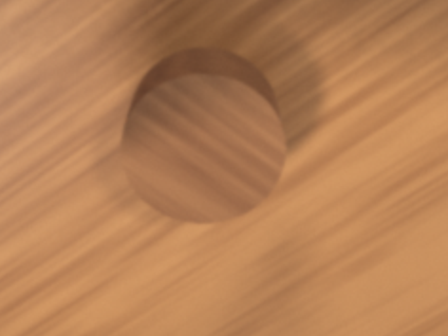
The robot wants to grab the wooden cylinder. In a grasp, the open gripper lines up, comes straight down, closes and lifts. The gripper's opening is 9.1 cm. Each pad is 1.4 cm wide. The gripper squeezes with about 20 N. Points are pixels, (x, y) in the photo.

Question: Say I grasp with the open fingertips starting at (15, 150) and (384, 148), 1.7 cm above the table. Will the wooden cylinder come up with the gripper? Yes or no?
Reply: Yes
